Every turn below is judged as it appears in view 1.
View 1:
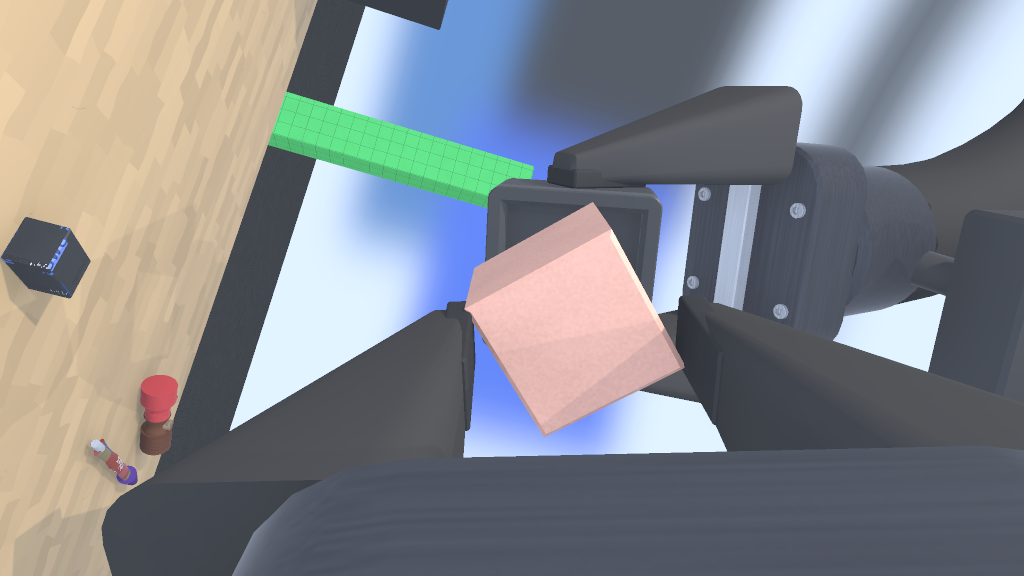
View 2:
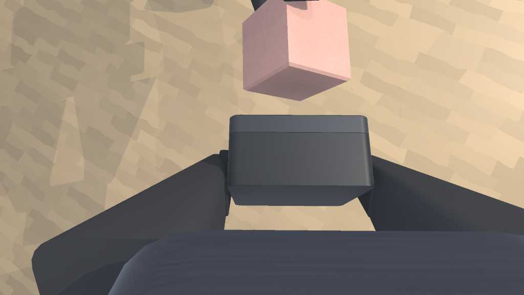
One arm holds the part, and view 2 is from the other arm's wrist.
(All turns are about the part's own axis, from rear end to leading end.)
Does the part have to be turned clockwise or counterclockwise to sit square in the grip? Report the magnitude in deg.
Clockwise, 28°
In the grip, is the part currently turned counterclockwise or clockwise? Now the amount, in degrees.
Counterclockwise, 28°
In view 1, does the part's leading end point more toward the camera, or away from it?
Away
